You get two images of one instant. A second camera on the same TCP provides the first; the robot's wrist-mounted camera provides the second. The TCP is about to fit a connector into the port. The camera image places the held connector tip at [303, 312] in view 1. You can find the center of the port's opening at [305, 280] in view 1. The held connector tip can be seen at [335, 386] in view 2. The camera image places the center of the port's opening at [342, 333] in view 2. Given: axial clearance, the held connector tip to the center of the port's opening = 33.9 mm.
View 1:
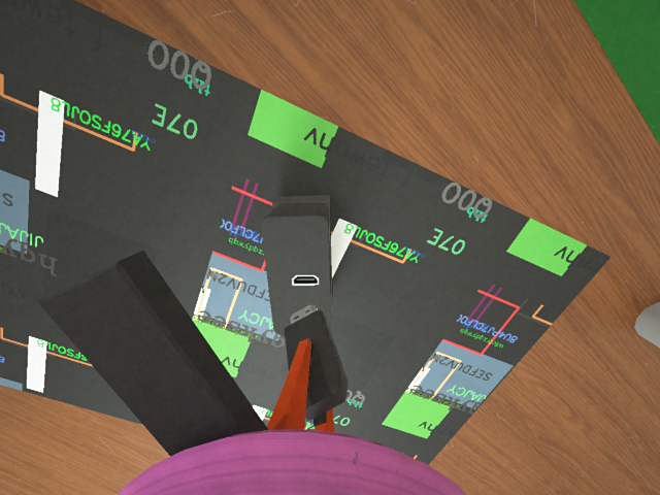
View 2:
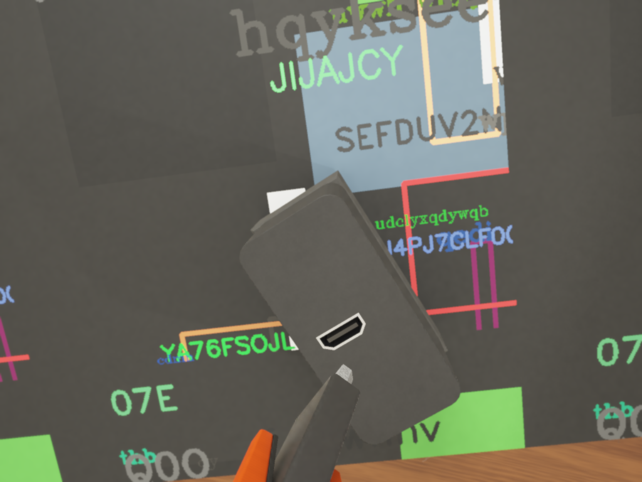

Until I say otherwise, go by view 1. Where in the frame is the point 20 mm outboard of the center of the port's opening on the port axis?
[302, 297]
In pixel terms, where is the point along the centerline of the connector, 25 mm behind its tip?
[311, 348]
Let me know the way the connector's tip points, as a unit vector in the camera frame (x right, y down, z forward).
[-0.22, -0.39, 0.89]
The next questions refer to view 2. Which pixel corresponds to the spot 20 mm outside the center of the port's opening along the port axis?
[342, 360]
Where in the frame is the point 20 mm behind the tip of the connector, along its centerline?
[315, 434]
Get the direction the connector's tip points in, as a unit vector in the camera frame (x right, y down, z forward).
[0.25, -0.28, 0.92]
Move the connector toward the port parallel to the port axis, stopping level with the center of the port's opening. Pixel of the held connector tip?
[337, 336]
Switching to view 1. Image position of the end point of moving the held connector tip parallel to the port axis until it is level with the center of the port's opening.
[308, 280]
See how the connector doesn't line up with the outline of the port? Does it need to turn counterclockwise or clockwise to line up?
clockwise
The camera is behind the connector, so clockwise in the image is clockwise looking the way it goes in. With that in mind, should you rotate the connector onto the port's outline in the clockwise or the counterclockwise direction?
Rotate it in the clockwise direction.
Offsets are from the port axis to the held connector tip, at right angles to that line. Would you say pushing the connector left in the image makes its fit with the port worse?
No
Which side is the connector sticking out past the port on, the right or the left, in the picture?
right
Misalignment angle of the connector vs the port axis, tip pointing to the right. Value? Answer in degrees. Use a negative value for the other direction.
-13.5
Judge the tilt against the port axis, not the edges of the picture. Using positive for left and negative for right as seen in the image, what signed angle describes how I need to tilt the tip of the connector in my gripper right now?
-13.5°
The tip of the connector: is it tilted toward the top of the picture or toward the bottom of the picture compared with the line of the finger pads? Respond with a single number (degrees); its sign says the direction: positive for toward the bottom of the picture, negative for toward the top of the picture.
-11.8
